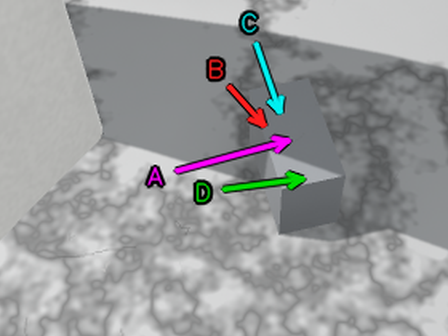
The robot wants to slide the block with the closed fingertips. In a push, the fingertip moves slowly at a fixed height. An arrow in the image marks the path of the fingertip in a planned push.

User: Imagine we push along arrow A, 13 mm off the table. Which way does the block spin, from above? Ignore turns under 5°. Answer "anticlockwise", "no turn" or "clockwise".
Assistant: clockwise
